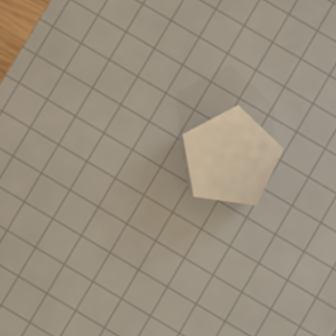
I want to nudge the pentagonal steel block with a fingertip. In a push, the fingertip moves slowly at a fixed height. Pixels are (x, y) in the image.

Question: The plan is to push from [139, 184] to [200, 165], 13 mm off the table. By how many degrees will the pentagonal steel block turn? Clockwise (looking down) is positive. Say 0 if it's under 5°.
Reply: 0

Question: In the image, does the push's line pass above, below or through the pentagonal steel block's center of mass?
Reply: Through it

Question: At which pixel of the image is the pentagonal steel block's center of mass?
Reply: [227, 159]
